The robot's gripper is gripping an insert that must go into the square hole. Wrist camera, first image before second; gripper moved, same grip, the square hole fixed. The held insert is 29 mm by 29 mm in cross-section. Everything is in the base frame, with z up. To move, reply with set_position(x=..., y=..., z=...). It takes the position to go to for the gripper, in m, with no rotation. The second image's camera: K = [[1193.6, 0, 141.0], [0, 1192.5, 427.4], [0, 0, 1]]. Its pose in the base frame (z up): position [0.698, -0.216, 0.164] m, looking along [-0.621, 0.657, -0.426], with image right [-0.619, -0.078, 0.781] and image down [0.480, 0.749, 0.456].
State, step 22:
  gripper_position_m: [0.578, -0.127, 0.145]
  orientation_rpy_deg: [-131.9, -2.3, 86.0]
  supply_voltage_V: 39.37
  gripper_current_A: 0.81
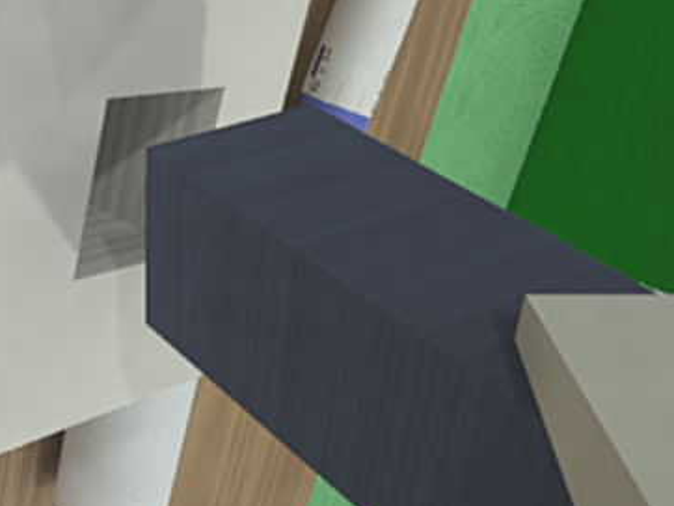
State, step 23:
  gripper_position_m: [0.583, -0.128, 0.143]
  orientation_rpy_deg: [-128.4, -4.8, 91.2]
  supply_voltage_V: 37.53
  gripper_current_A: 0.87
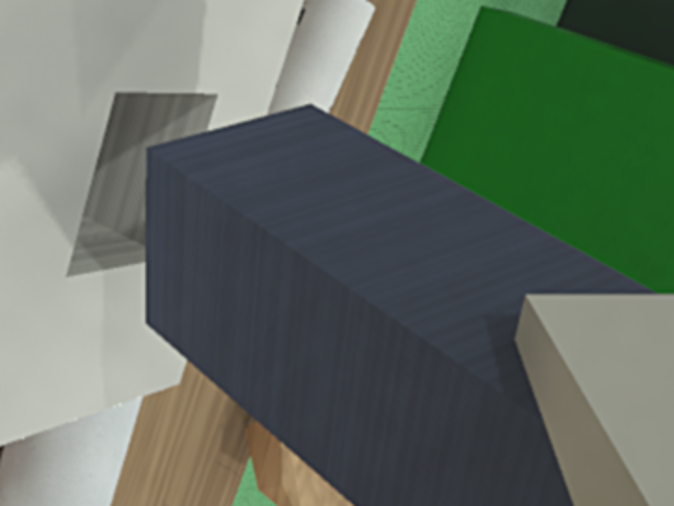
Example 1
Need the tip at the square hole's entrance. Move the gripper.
set_position(x=0.579, y=-0.124, z=0.125)

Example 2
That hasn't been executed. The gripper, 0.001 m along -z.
set_position(x=0.583, y=-0.128, z=0.142)

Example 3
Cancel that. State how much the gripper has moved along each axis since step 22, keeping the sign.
[0.005, -0.001, -0.002]

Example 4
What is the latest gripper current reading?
0.87 A
